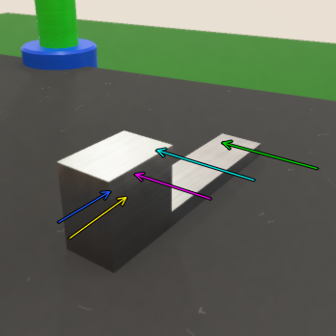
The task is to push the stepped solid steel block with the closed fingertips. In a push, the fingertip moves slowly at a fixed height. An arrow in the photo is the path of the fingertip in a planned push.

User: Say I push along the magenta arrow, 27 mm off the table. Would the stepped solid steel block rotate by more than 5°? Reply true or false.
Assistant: true
